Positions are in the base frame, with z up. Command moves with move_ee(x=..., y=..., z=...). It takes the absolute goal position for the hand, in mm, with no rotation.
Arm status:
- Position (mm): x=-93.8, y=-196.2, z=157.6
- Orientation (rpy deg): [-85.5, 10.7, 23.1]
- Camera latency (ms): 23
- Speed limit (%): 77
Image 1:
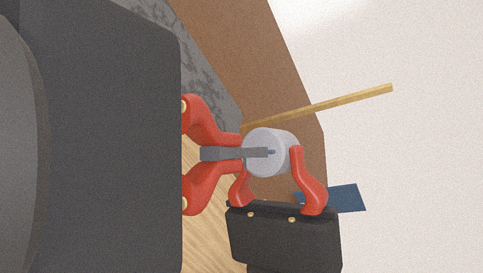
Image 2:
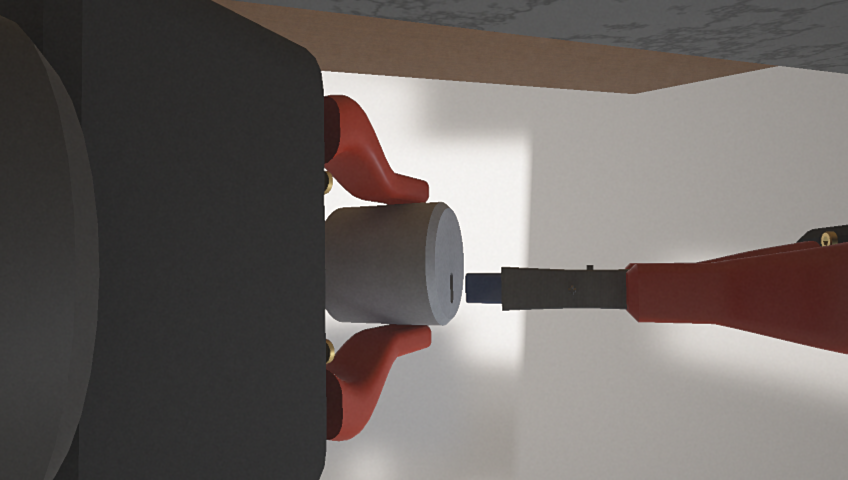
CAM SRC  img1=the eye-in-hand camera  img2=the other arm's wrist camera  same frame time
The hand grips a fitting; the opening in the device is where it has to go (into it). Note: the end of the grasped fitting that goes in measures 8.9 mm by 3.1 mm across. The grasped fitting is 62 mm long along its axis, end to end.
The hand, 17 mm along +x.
move_ee(x=-76.8, y=-196.2, z=157.6)
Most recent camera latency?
23 ms
